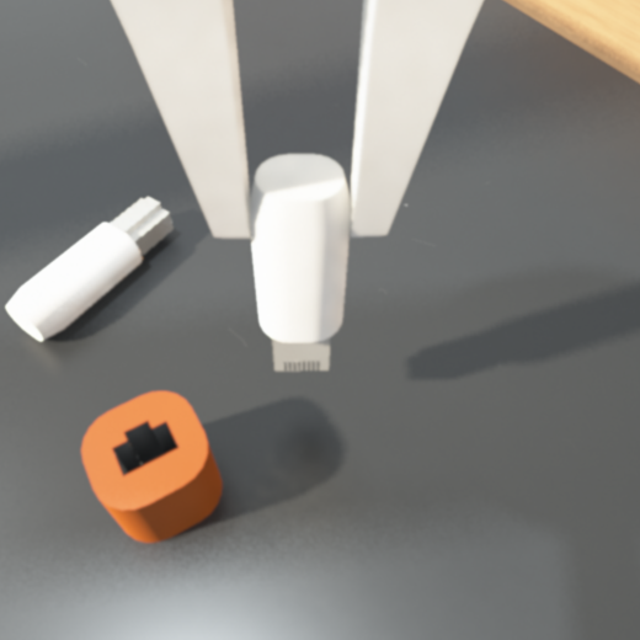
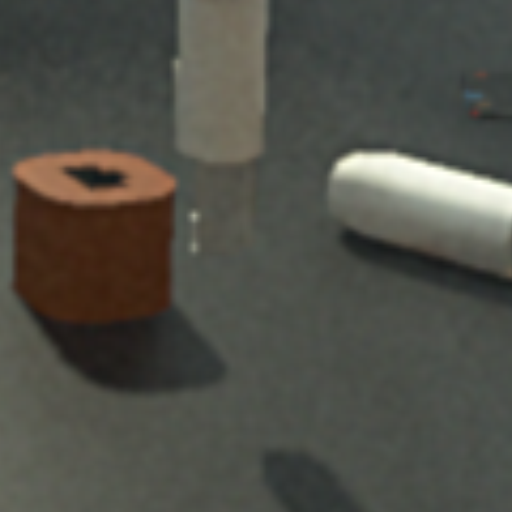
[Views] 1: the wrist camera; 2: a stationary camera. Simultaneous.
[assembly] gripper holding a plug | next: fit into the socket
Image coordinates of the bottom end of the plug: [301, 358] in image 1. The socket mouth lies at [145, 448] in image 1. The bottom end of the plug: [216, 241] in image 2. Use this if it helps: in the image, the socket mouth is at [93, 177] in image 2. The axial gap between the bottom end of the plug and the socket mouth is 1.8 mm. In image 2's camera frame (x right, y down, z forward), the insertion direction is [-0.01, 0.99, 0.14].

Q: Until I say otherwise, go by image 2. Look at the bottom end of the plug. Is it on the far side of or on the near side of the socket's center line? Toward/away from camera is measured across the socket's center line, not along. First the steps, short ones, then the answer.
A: Image 2: leading end at [216, 241], socket at [93, 177]
Image 1: leading end at [301, 358], socket at [145, 448]
Let g be the gap along the axis, d the offset away from image 2's camera, and s the offset to the right in image 2
s ≈ 19.5 mm
In image 2 it looks -8.5 mm out along the axis: 0.95 g + 0.32 d - 0.01 s = -8.5
In image 1 it looks 37.5 mm across the axis (right is positive): -0.83 d + 0.56 s = 37.5
Solving: g = 2.0 mm, d = -32.0 mm
So: near side

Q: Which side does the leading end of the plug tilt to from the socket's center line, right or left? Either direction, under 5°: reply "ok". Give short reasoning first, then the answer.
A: Leading end at [216, 241]
30 mm back along its center line: [221, 51]
If it were straight, that would be at [223, 48]
The difference has a component of 2.6 px left
At about 6.75 px/mm, that's 2.6 / 6.75 = 0.4 mm
Its top leans asin(0.4 / 30) = 1° that way, so its leading end points right
So: ok

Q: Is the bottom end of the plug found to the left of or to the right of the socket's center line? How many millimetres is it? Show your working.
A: Leading end at [216, 241], socket at [93, 177]
Gap along the axis ≈ 1.8 mm
Pushed straight in, it lands at [216, 252]
Its miss has a component of 125.9 px right
Scale that way ≈ 6.45 px/mm
Offset = 125.9 / 6.45 = 19.5 mm
So: 19.5 mm right

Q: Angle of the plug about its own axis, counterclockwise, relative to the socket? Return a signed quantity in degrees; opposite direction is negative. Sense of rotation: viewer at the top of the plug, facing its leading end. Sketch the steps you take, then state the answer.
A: Across its leading end, its midline runs from [187, 239] to [246, 242]
Matched to the socket, that would run from [191, 245] to [242, 237]
So it's rolled about 29° clockwise
So: -29

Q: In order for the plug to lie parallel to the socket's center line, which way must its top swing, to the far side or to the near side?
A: far side

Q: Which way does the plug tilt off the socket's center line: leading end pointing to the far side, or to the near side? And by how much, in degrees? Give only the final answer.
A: 2° to the far side
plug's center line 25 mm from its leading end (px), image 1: [300, 285]
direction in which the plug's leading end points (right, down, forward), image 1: [0.01, 0.61, 0.79]
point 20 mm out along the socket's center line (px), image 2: [96, 57]
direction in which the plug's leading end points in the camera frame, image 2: [0.00, 0.98, 0.18]
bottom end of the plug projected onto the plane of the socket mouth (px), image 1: [302, 362]
